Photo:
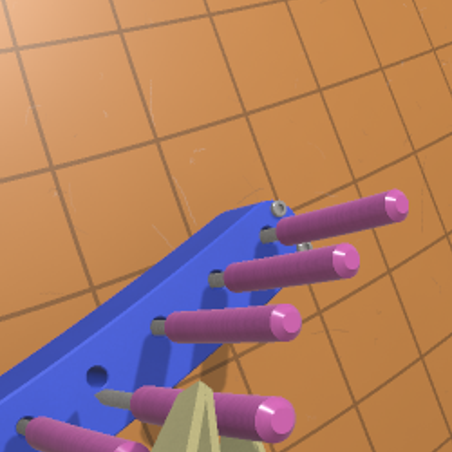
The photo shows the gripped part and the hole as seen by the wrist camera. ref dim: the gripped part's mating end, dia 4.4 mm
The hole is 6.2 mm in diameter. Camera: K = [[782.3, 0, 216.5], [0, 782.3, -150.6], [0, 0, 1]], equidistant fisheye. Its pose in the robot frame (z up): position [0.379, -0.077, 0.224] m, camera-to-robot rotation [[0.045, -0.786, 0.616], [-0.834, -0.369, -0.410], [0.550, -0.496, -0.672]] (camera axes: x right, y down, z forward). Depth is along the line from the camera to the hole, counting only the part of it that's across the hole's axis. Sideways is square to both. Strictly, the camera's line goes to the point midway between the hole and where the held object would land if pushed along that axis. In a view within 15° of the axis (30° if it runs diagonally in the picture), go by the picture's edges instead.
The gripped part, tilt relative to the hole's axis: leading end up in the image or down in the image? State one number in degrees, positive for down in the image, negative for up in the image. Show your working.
Leading end at [95, 395]
50 mm back along its center line: [202, 412]
If it were straight, that would be at [202, 412]
The difference has a component of 0.0 px up in the image
At about 4.62 px/mm, that's 0.0 / 4.62 = 0.0 mm
Its tail end leans asin(0.0 / 50) = 0° that way
Answer: 0
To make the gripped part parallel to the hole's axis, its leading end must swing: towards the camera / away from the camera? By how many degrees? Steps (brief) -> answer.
If it were straight, the gripped part would be seen about 25° from end-on
It's seen about 25° from end-on
Its tail end leans 25 - 25 = 0°
Answer: 0°
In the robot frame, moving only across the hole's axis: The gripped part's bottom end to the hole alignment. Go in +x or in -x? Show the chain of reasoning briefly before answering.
Move down in the image ≈ -5.0 mm, along [-1.00, 0.07, 0.00]
Move away from the camera ≈ 4.0 mm, along [-0.07, -1.00, 0.00]
x: -5.0 × -1.0 + 4.0 × -0.07 = 4.7 mm
Answer: +x
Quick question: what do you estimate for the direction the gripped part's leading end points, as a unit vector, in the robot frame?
[0.00, 0.00, -1.00]
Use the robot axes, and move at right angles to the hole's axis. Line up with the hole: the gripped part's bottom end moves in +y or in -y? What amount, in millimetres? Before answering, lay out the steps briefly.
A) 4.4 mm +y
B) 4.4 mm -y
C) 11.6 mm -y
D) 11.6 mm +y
Move down in the image ≈ -5.0 mm, along [-1.00, 0.07, 0.00]
Move away from the camera ≈ 4.0 mm, along [-0.07, -1.00, 0.00]
y: -5.0 × 0.07 + 4.0 × -1.0 = -4.4 mm
Answer: B
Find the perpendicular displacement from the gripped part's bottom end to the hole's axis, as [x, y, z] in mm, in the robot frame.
[4.7, -4.3, 0.0]
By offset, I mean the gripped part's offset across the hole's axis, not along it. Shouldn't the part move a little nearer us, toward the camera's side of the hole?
No
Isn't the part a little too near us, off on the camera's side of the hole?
Yes
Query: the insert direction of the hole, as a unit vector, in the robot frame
[0.00, 0.00, -1.00]
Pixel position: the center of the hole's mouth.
[97, 377]
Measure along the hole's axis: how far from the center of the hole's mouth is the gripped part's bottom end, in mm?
8.7 mm
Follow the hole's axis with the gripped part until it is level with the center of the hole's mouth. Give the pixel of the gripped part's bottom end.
[81, 392]
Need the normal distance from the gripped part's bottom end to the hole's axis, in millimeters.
6.4 mm
